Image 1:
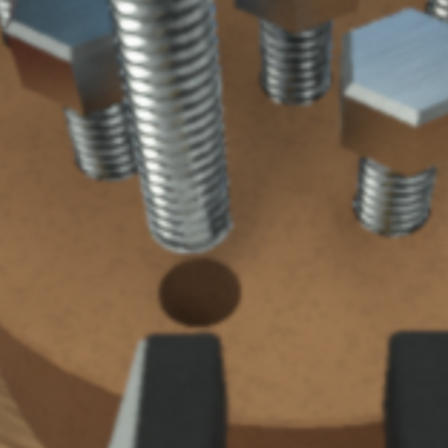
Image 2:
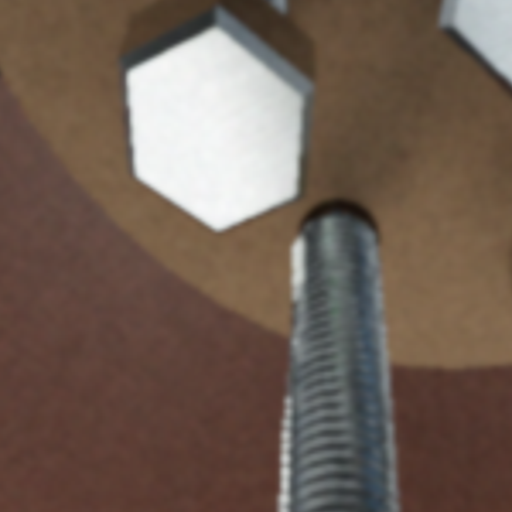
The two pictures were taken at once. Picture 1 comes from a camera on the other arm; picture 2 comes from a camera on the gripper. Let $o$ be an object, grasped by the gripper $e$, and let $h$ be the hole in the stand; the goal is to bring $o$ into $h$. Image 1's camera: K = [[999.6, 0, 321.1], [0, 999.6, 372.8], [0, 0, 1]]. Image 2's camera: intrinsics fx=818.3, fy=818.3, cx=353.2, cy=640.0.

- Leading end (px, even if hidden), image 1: [190, 224]
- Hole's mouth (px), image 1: [199, 292]
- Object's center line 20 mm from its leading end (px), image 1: [180, 148]
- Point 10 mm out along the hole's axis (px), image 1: [196, 263]
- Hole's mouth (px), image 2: [338, 239]
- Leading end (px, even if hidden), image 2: [337, 253]
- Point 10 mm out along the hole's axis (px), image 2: [339, 268]
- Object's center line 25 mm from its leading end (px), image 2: [338, 330]
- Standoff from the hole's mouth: 14.5 mm
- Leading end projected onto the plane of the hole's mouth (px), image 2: [336, 210]
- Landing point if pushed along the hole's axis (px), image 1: [196, 268]
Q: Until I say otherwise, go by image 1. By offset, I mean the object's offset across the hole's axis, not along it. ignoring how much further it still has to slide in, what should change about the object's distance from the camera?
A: make it closer
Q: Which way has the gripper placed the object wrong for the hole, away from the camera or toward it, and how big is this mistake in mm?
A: Away from the camera, 5.9 mm.
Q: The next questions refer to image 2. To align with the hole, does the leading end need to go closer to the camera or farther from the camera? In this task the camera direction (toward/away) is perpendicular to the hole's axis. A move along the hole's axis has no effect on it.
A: Farther
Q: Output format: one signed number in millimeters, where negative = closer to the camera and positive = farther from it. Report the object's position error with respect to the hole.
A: -5.9
